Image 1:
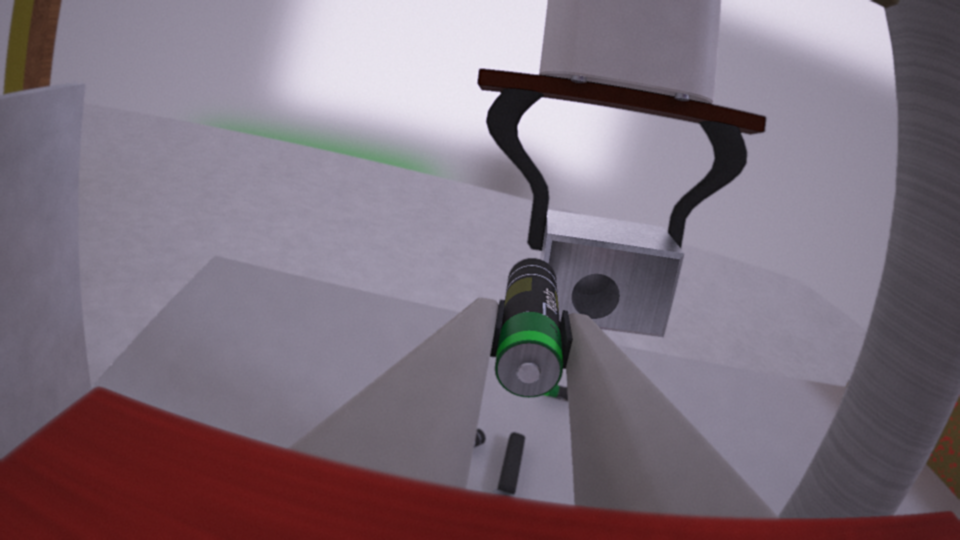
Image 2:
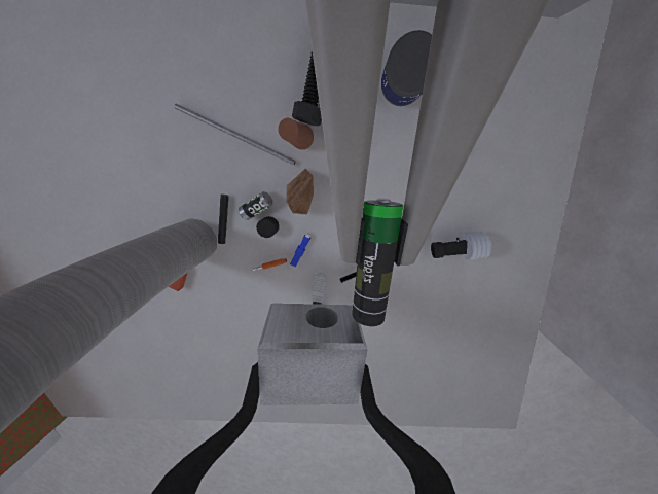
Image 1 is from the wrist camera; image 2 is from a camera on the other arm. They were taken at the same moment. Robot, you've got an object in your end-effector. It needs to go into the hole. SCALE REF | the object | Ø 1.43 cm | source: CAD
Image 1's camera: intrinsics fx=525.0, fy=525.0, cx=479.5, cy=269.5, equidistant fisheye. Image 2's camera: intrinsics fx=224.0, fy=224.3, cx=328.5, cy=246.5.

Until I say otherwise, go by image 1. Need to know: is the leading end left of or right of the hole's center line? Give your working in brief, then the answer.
Leading end at (532, 280), hole at (595, 296)
Gap along the axis ≈ 3.6 mm
Pushed straight in, it lands at (532, 276)
Its miss has a component of 61.3 px left
Scale that way ≈ 3.31 px/mm
Offset = 61.3 / 3.31 = 18.5 mm
So: Left
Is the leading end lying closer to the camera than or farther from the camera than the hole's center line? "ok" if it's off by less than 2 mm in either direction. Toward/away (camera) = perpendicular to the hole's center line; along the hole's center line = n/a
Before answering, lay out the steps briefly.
Image 1: leading end at (532, 280), hole at (595, 296)
Image 2: leading end at (368, 316), hole at (322, 316)
Let g be the gap along the axis, d the offset away from image 1's camera, and s the offset to the right in image 1
s ≈ -18.5 mm
In image 1 it looks -8.8 mm out along the axis: 0.39 g + 0.91 d + 0.14 s = -8.8
In image 2 it looks 1.6 mm out along the axis: 0.79 g + 0.58 d - 0.2 s = 1.6
Solving: g = 3.4 mm, d = -8.3 mm
So: Closer
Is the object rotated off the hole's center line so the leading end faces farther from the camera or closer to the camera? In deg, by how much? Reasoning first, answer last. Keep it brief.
Leading end at (532, 280)
50 mm back along its center line: (528, 370)
If it were straight, that would be at (525, 365)
The difference has a component of 5.7 px farther from the camera
At about 4.18 px/mm, that's 5.7 / 4.18 = 1.4 mm
Its tail end leans asin(1.4 / 50) = 2° that way, so its leading end points closer to the camera
So: 2 degrees closer
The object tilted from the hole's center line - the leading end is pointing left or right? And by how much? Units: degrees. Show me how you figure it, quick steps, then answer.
Leading end at (532, 280)
50 mm back along its center line: (528, 370)
If it were straight, that would be at (525, 365)
The difference has a component of 2.7 px right
At about 4.82 px/mm, that's 2.7 / 4.82 = 0.6 mm
Its tail end leans asin(0.6 / 50) = 1° that way, so its leading end points left
So: 1 degree left
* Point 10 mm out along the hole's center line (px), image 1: (598, 309)
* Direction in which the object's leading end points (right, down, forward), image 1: [0.10, -0.36, 0.93]
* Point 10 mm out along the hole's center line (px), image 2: (323, 298)
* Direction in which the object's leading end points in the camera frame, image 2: [-0.06, 0.94, 0.33]
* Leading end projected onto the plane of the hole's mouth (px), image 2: (367, 323)
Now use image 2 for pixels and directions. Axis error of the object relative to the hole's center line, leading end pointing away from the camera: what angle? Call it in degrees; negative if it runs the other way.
-1
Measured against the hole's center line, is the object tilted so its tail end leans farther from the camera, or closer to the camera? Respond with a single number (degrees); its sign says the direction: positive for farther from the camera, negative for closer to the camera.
1
